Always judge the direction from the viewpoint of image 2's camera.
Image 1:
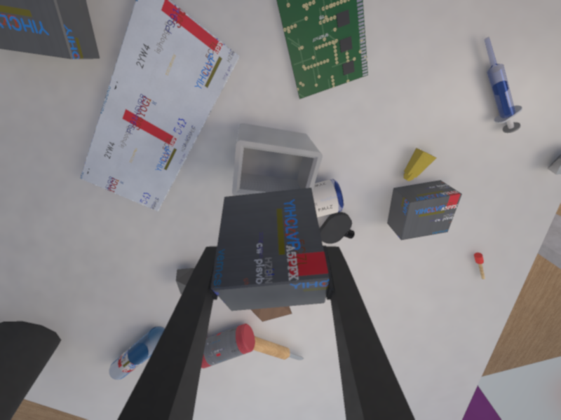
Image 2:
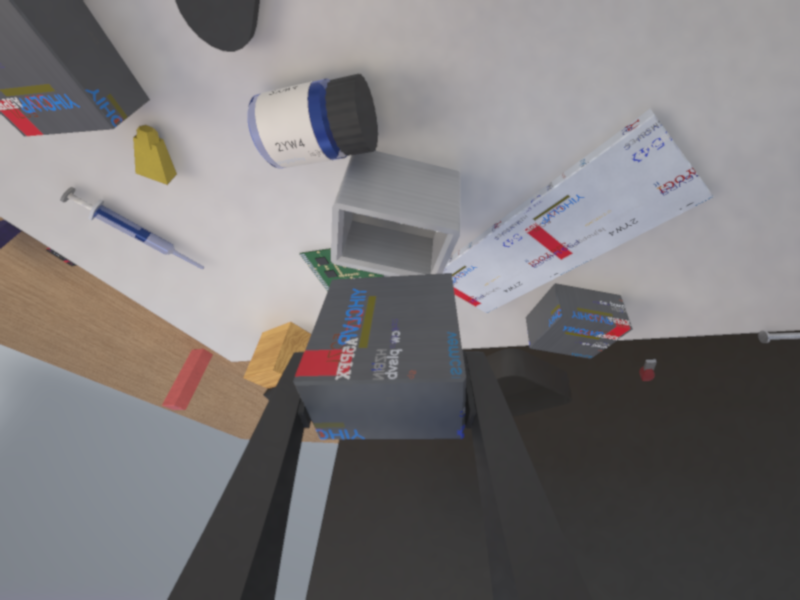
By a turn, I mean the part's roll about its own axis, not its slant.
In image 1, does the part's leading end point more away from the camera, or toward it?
away

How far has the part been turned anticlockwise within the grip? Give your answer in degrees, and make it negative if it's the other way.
6

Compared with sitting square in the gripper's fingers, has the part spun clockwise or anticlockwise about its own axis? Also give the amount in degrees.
anticlockwise, 6°
